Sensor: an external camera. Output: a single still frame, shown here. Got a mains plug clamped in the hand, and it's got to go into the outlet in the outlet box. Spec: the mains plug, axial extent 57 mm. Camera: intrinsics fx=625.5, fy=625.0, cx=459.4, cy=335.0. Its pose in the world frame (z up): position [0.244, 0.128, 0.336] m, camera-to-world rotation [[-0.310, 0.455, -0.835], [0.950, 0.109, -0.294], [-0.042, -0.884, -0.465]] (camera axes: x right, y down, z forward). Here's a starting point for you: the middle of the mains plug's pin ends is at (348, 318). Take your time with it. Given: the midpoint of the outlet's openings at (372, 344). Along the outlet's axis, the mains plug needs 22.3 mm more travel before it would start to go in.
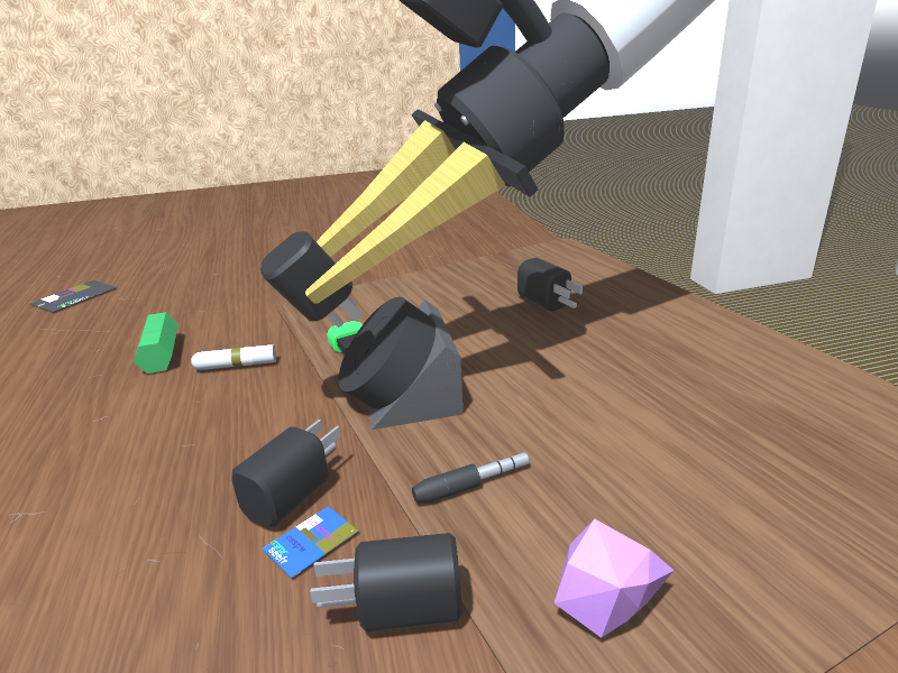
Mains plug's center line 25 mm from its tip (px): (321, 290)
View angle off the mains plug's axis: 58 deg
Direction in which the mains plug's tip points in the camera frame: [0.49, 0.59, 0.64]
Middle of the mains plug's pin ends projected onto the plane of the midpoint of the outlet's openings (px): (378, 337)
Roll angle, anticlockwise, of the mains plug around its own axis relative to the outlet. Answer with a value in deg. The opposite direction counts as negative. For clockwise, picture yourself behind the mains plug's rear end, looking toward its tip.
7
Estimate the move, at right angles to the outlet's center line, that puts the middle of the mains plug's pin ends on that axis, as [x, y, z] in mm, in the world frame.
[2.2, -3.3, -4.0]
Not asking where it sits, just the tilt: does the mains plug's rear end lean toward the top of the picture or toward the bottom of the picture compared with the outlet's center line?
Up
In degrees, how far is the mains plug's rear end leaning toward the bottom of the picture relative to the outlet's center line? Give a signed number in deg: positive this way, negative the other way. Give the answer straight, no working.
-10
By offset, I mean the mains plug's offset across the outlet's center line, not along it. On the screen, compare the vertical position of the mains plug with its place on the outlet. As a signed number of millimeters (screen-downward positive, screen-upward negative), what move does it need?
+5.4 mm
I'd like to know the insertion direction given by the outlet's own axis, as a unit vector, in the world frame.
[-0.37, 0.61, -0.70]
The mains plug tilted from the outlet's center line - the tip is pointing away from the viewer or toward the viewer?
Away
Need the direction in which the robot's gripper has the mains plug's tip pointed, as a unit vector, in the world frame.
[-0.42, 0.34, -0.84]
